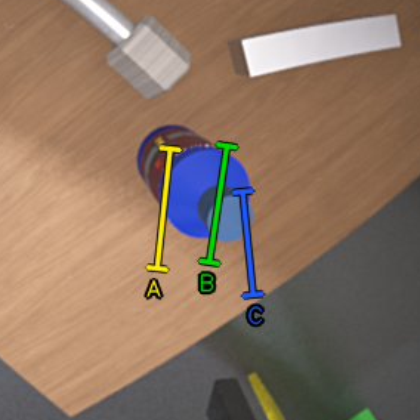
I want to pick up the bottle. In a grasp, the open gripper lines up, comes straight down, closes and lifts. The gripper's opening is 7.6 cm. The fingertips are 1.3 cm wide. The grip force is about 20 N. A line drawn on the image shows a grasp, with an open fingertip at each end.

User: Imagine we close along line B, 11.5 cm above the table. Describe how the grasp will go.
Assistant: It's held firmly, and lifts cleanly.
